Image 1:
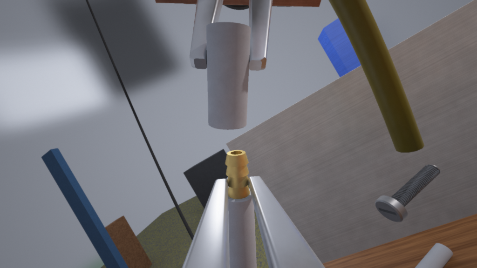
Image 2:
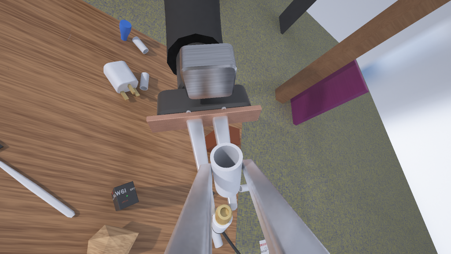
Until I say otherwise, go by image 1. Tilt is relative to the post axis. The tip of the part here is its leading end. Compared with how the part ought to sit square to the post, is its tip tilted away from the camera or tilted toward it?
Away from the camera
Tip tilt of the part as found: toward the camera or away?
As found, the tip is tilted 7° away from the camera.
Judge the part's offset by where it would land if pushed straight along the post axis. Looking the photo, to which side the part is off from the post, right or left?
Left
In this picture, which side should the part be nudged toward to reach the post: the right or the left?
It should be nudged toward the right.
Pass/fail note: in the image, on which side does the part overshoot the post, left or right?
Left
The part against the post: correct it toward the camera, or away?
away
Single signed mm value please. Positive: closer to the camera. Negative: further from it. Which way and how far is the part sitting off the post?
12.5
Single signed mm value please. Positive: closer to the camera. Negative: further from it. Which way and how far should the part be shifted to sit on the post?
-12.5
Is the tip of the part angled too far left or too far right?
Too far left
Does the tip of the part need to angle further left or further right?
Further right
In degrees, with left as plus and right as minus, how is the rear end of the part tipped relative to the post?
-4°
